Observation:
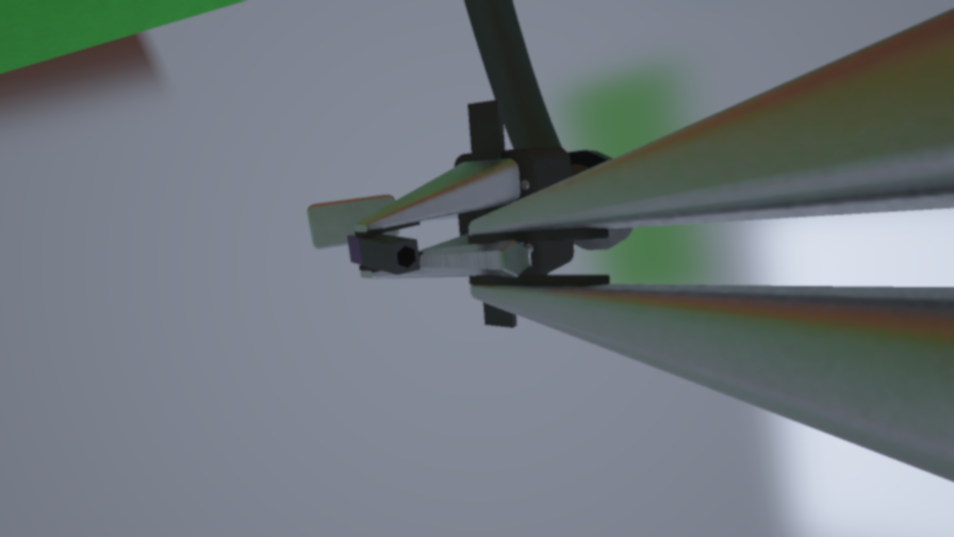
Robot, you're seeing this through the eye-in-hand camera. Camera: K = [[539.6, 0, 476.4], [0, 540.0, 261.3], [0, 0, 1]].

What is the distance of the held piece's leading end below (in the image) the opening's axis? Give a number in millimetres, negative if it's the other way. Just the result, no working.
-0.4
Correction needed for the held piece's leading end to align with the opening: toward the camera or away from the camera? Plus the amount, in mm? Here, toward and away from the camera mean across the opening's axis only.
0.0 mm
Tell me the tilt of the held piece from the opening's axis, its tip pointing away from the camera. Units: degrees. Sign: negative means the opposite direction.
19
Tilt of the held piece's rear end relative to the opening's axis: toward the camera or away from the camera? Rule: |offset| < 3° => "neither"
Toward
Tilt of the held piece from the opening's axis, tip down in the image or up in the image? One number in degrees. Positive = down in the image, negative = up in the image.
3
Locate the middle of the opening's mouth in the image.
[406, 256]
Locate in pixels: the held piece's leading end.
[430, 260]
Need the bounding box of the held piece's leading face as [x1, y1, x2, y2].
[420, 250, 440, 271]
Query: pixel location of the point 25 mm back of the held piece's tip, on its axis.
[450, 260]
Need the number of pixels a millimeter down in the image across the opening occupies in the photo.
2.8
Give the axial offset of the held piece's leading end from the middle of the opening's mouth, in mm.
15.9
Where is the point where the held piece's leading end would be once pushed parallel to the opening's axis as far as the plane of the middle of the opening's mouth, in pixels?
[406, 255]
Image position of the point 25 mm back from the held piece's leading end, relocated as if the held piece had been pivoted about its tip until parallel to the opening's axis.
[474, 270]
